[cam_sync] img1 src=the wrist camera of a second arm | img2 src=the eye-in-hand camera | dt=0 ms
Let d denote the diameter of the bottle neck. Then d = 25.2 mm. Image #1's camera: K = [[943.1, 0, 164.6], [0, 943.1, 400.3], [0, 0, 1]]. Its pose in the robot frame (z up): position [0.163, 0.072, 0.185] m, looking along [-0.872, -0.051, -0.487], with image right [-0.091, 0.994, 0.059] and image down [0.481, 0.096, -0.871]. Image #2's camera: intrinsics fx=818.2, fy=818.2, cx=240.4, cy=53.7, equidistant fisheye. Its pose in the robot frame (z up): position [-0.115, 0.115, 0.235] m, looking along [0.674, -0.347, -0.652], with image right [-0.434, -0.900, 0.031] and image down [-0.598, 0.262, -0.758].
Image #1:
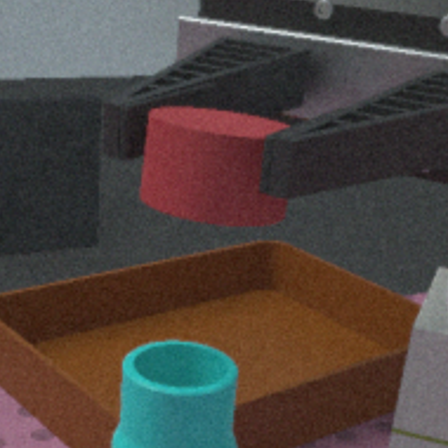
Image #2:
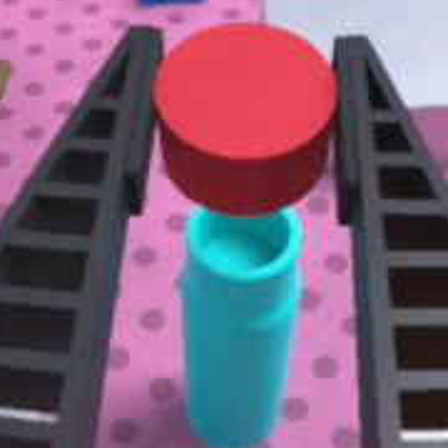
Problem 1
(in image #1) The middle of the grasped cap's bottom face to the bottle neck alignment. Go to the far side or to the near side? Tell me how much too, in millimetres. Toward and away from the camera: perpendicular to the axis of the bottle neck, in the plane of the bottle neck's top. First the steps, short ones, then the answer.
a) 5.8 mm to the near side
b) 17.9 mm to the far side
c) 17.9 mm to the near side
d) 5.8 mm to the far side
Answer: Image #1: lower end at (212, 205), bottle neck at (180, 365)
Image #2: lower end at (244, 147), bottle neck at (243, 231)
Let g be the gap along the axis, d the offset away from image #1's camera, and s the offset to the right in image #1
s ≈ 4.0 mm
In image #1 it looks 33.1 mm out along the axis: 0.89 g + 0.45 d = 33.1
In image #2 it looks 15.0 mm out along the axis: 0.6 g - 0.69 d - 0.4 s = 15.0
Solving: g = 34.3 mm, d = 5.8 mm
=> a

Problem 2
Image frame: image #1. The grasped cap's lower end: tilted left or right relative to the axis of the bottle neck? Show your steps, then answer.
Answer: Lower end at (212, 205)
10 mm back along its center line: (219, 156)
If it were straight, that would be at (216, 157)
The difference has a component of 3.2 px right
At about 4.99 px/mm, that's 3.2 / 4.99 = 0.6 mm
Its back end leans asin(0.6 / 10) = 3° that way, so its lower end points left
=> left

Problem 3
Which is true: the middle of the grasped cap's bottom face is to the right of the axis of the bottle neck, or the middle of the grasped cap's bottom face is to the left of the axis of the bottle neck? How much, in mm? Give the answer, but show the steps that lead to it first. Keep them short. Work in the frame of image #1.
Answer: Lower end at (212, 205), bottle neck at (180, 365)
Gap along the axis ≈ 34.2 mm
Pushed straight on, it lands at (199, 355)
Its miss has a component of 18.1 px right
Scale that way ≈ 4.54 px/mm
Offset = 18.1 / 4.54 = 4.0 mm
=> 4.0 mm right
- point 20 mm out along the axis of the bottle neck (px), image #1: (187, 279)
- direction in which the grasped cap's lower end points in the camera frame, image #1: [-0.13, 0.90, 0.42]
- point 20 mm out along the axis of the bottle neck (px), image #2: (246, 170)
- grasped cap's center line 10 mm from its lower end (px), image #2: (245, 112)
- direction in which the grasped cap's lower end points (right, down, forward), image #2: [-0.01, 0.70, 0.72]
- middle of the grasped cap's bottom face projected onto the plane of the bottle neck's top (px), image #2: (239, 257)

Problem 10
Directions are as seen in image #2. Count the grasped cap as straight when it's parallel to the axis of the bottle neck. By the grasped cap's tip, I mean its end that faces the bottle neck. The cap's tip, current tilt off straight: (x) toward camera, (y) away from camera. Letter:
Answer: y
